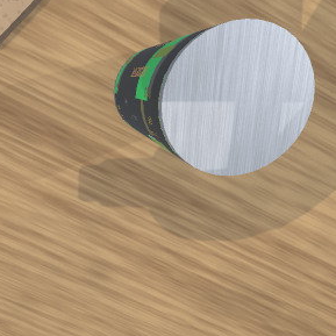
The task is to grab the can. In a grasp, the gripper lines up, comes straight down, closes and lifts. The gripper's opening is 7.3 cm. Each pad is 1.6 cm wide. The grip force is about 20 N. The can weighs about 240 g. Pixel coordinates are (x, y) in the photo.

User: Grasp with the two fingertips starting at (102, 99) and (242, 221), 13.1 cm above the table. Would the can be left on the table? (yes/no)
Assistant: yes
